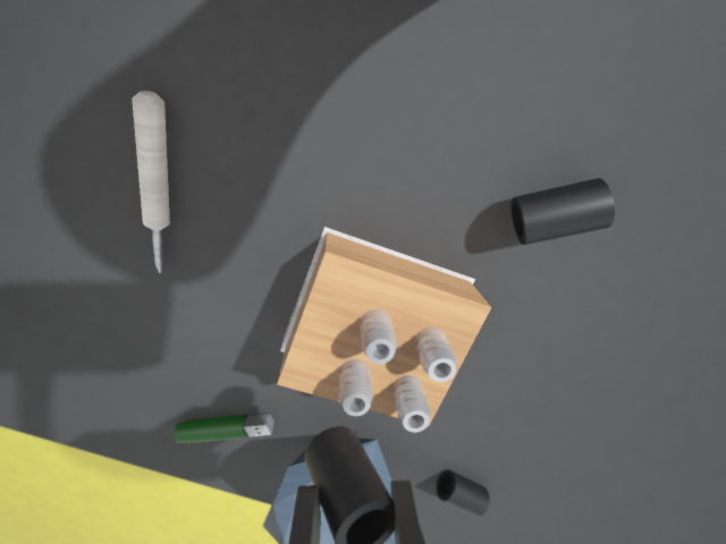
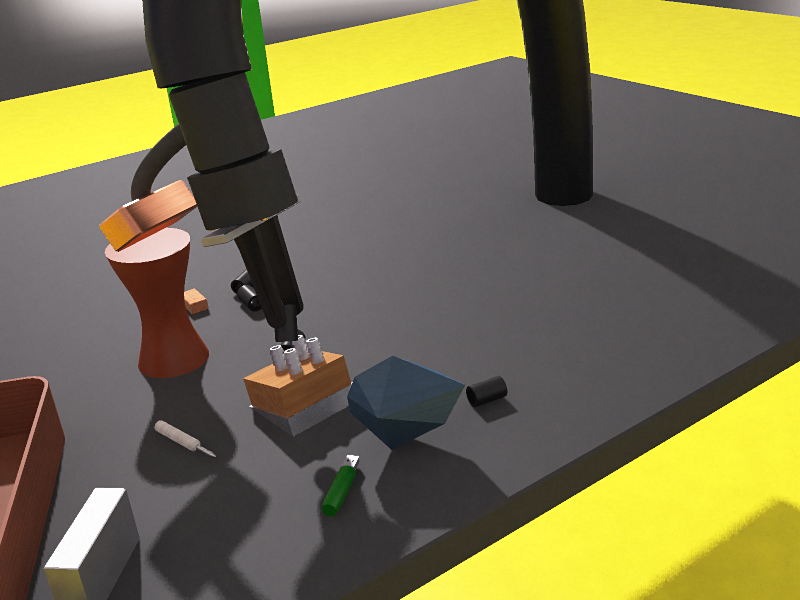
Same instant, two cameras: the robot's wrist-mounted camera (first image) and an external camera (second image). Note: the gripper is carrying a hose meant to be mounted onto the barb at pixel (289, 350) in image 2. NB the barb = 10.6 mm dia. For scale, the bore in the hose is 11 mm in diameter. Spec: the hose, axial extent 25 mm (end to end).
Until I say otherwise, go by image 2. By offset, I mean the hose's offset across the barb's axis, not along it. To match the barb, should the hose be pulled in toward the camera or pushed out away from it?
Pushed out
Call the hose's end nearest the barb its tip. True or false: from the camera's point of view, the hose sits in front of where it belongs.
True
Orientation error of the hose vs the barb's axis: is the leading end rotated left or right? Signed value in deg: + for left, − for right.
13
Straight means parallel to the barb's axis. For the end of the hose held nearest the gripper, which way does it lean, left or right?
right
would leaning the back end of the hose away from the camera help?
no
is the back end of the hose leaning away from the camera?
yes
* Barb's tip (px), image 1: (356, 405)
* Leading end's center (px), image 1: (331, 449)
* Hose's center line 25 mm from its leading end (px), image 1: (367, 527)
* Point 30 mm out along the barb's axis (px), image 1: (362, 491)
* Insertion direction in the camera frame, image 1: [-0.05, -0.34, 0.94]
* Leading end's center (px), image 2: (286, 341)
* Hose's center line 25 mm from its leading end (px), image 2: (284, 305)
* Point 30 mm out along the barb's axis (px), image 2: (278, 311)
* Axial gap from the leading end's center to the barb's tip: 1.03 cm
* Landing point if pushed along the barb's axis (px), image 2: (290, 354)
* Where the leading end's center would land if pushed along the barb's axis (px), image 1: (332, 423)
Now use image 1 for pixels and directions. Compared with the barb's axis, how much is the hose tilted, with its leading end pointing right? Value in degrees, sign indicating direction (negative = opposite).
-20
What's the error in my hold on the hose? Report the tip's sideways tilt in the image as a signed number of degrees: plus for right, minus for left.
-20°
